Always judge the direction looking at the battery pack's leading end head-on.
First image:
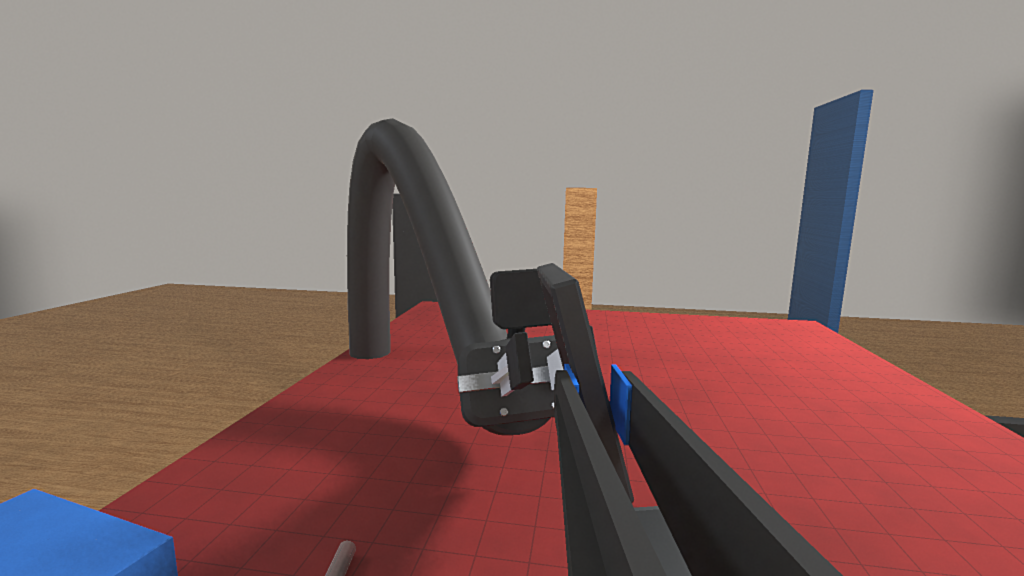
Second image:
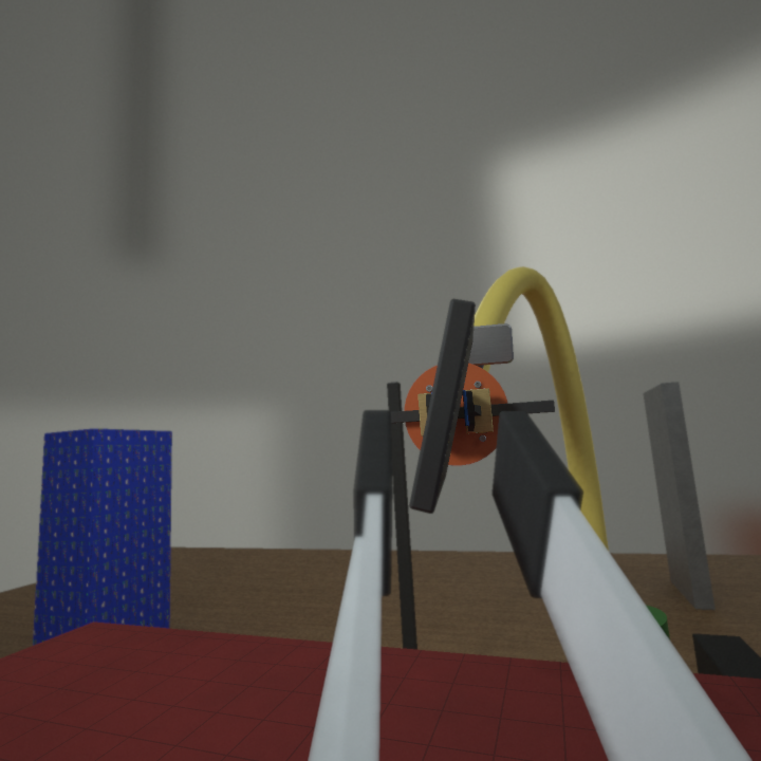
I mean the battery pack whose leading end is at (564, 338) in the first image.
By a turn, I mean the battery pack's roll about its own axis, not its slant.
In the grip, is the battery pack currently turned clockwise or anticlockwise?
clockwise
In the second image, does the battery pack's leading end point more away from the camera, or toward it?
toward
